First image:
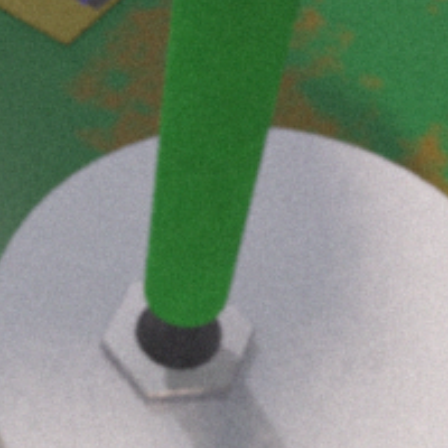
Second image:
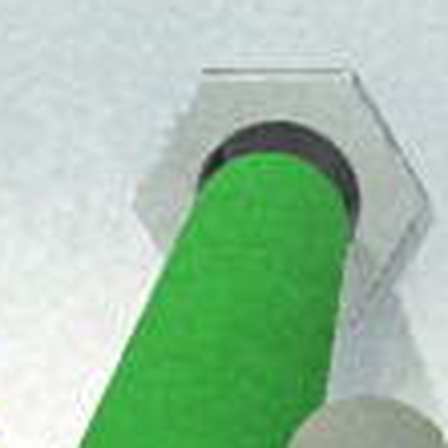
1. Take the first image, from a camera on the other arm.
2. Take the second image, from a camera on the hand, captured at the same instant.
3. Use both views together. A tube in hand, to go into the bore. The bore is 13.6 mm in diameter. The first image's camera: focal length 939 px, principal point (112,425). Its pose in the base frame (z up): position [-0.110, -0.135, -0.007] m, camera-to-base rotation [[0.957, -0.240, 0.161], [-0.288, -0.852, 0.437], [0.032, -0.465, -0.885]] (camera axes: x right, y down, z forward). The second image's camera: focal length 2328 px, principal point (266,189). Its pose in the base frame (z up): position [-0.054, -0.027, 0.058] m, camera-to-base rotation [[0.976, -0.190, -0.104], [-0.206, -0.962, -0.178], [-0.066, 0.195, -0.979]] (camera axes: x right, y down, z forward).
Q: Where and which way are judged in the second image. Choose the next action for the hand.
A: It's lined up and straight, so slide it straight in.
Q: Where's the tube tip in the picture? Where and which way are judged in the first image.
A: (185,290)
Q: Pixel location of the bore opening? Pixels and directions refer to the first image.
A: (178,332)
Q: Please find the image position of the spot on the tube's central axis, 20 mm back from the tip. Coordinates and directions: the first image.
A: (202,196)
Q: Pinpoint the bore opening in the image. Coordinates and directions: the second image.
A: (277,203)
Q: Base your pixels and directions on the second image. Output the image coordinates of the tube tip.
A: (269,231)
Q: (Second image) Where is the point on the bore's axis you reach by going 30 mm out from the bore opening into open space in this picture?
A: (251,290)
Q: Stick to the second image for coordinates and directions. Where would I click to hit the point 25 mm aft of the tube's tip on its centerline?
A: (244,311)
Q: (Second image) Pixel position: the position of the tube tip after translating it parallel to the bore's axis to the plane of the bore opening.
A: (277,203)
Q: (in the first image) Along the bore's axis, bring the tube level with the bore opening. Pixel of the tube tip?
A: (178,332)
